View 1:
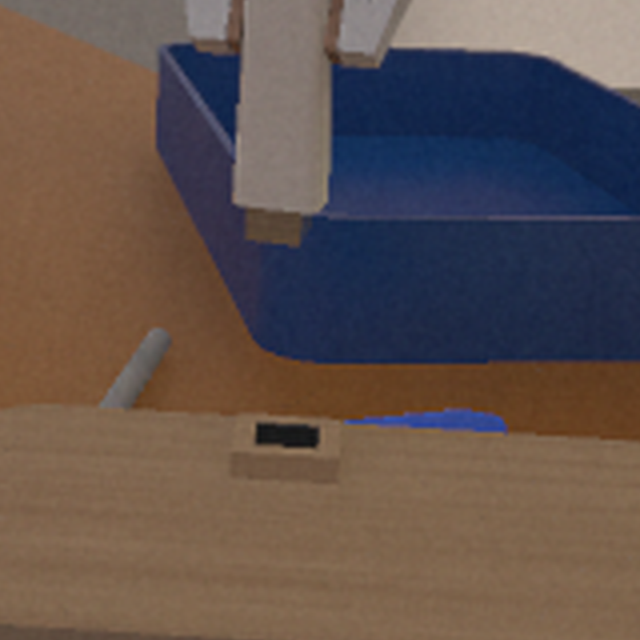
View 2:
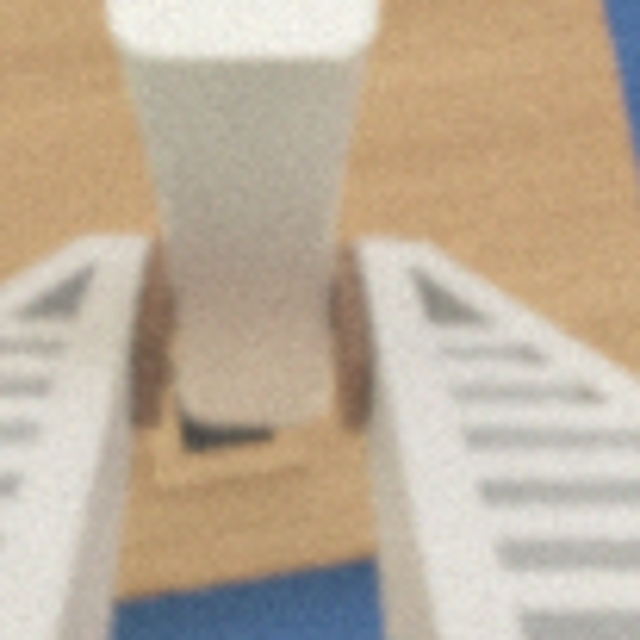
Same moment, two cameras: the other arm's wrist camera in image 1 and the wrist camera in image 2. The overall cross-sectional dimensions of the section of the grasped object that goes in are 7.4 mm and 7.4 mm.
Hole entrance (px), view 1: [287, 435]
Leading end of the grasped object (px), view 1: [279, 233]
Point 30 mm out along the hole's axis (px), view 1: [299, 222]
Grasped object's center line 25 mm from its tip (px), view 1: [287, 50]
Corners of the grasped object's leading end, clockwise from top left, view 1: [259, 221], [312, 227], [300, 247], [245, 240]
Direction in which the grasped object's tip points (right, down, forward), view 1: [-0.05, 0.91, 0.41]
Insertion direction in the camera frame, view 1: [-0.06, 0.95, 0.30]
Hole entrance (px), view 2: [221, 402]
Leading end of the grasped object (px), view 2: [255, 383]
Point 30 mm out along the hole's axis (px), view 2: [218, 357]
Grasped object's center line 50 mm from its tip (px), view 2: [249, 176]
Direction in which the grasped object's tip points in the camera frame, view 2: [-0.02, 0.30, 0.95]
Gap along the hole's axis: 27.7 mm
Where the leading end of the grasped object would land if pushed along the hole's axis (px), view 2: [252, 421]
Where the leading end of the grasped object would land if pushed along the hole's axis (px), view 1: [269, 427]
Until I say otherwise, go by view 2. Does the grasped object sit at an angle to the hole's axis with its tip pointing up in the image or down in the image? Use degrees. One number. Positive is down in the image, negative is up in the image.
6
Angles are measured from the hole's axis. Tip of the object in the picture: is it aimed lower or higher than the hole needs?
lower
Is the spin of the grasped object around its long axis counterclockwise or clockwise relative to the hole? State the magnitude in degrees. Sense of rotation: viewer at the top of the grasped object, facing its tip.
Clockwise, 11°
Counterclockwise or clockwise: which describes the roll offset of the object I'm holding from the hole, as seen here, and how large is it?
Clockwise, 11°.
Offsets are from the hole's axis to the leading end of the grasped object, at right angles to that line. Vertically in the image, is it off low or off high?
Low
